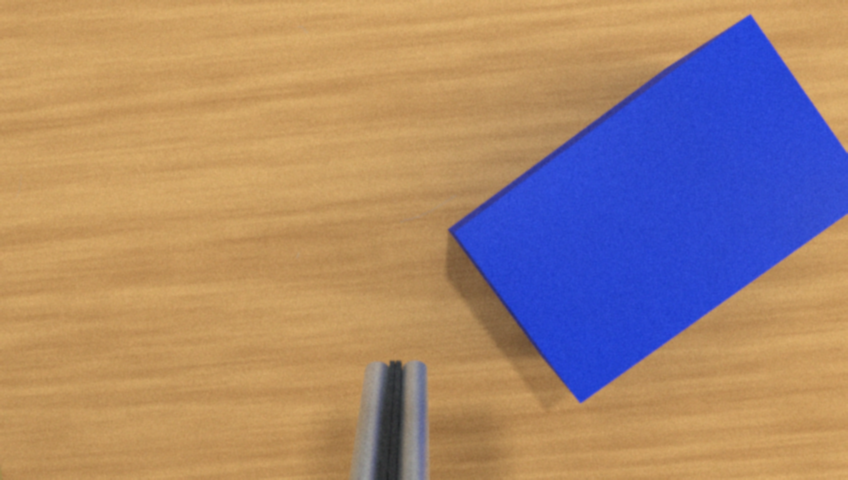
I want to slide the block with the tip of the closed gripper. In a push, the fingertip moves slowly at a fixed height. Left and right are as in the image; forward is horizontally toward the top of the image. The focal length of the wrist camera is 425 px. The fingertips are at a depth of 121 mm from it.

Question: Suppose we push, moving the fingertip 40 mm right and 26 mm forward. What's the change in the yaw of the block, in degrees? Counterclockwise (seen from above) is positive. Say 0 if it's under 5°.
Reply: 0

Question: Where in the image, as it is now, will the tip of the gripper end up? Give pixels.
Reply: (539, 288)

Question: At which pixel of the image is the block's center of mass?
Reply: (629, 214)
